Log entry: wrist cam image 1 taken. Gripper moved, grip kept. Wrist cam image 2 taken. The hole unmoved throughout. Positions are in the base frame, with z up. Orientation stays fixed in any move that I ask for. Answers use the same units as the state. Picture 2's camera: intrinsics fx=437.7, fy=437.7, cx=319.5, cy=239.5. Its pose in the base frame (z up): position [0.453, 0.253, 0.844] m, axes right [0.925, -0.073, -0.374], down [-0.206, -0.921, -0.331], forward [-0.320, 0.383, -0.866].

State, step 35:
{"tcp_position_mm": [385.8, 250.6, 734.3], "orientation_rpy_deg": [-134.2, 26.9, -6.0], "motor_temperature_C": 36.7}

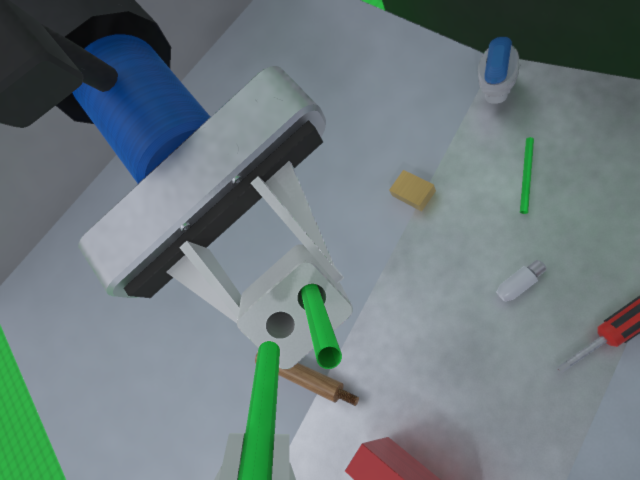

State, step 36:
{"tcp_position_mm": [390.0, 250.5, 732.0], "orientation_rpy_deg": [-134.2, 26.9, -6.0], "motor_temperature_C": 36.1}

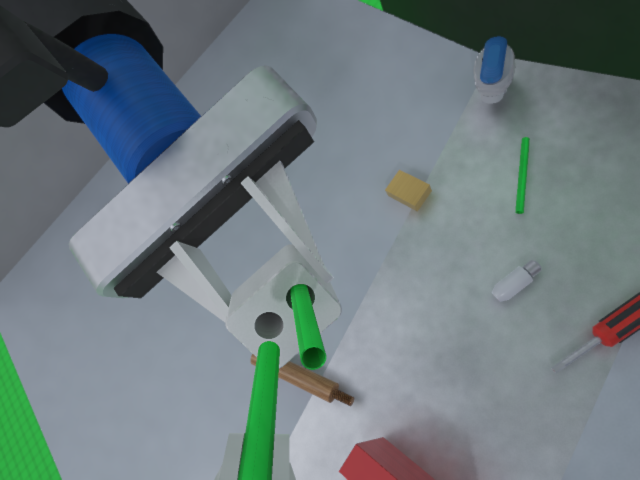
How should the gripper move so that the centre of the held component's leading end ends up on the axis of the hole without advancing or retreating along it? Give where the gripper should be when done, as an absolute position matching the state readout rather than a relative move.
[389.5, 248.9, 731.0]

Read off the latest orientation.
[-134.2, 26.9, -6.0]

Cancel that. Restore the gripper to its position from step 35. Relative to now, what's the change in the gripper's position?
[-4.2, 0.1, 2.3]

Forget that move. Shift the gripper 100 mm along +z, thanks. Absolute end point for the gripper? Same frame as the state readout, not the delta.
[390.0, 250.5, 832.0]
